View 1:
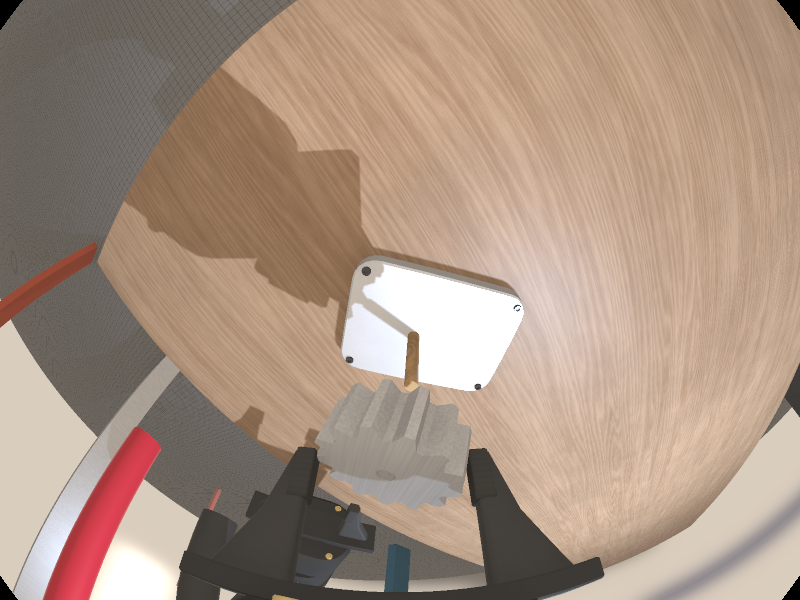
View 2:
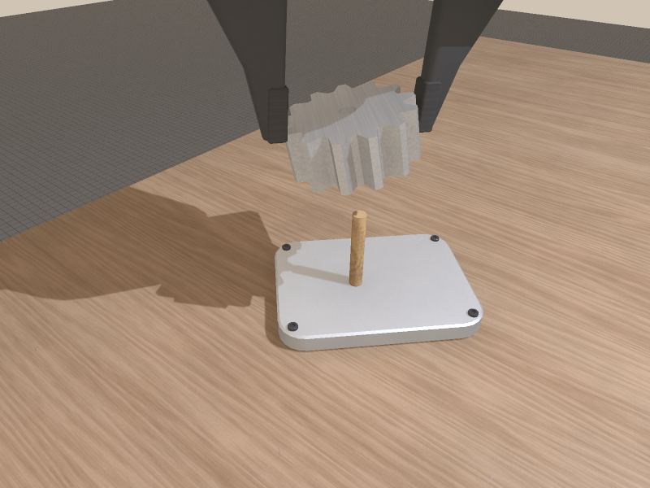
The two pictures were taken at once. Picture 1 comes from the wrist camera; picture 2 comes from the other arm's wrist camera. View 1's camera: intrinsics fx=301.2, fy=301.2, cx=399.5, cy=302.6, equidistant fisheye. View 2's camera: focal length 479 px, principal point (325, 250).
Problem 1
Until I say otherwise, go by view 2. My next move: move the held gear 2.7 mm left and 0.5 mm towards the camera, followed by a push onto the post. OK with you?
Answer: Not yet. That move goes the wrong way. Swing the held gear's rear end 10.5 deg right and 4.2 deg away from the camera, pivoting on its leading end. Move the held gear 2.7 mm right and 0.5 mm towards the camera. Then slide it straight on.
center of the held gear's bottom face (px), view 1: (401, 430)
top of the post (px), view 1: (411, 386)
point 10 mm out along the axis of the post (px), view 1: (410, 405)
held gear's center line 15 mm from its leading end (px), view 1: (388, 468)
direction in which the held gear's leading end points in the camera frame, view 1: [0.26, -0.46, 0.85]
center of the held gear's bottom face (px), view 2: (355, 158)
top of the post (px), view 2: (359, 214)
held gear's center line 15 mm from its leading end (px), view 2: (348, 117)
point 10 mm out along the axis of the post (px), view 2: (360, 190)
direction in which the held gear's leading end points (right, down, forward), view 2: [0.18, 0.75, 0.63]
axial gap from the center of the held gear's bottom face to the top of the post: 22.4 mm
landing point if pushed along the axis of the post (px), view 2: (352, 213)
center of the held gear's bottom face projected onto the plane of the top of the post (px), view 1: (405, 383)
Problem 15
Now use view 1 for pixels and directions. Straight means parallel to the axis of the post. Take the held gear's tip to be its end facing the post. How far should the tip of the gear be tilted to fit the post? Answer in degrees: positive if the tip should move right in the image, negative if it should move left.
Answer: -11.3°
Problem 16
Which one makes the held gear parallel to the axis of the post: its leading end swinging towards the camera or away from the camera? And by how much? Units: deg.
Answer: towards, 0.3 deg
